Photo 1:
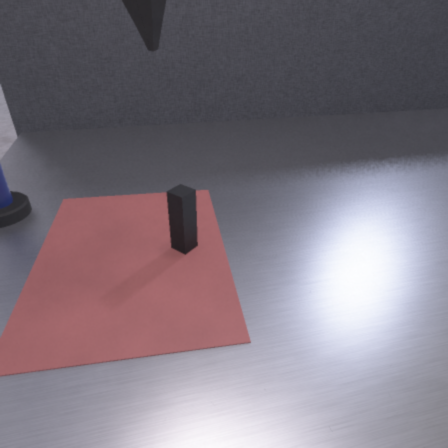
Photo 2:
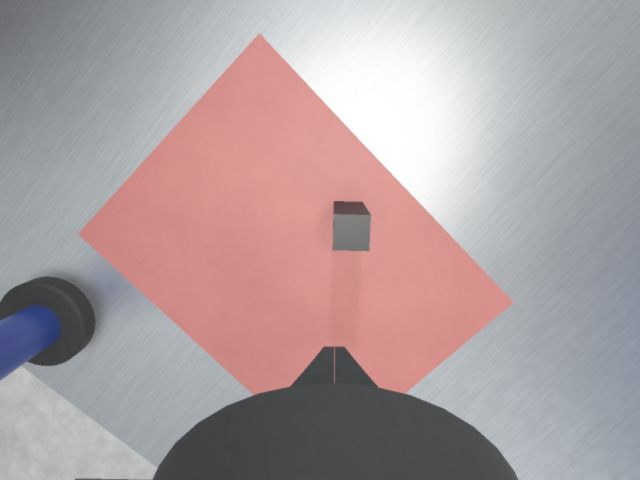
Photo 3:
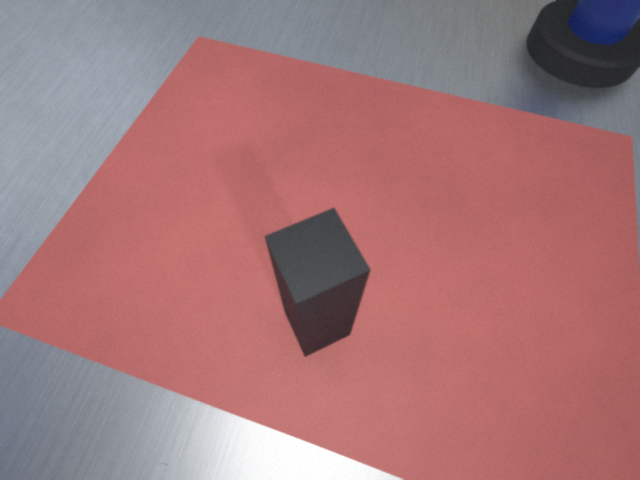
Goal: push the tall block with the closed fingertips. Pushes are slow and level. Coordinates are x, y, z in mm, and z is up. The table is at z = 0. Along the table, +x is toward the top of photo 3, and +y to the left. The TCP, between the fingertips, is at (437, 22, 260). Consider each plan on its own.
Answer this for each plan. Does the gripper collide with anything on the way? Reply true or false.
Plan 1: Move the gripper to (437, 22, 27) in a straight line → true
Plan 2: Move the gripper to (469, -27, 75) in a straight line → false
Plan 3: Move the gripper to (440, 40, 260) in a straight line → false
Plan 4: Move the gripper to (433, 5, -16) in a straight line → true
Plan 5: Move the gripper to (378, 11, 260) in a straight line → false
